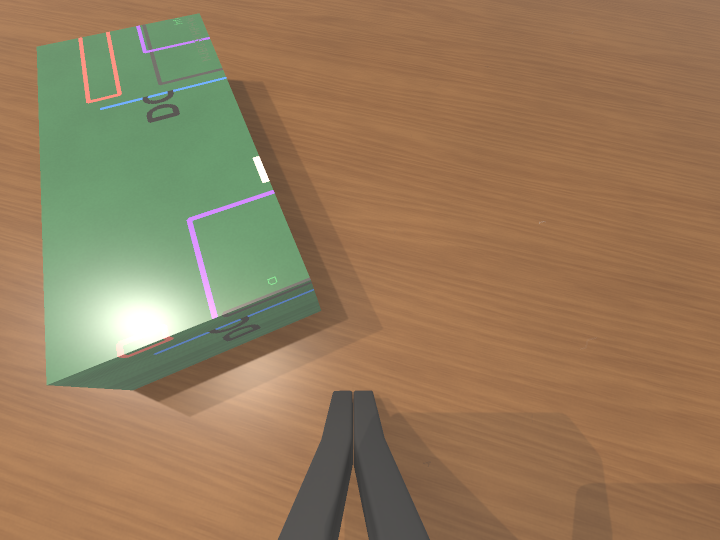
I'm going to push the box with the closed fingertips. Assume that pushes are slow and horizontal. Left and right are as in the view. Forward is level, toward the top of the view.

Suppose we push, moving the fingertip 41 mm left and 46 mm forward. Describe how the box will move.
It slides along with almost no turn.
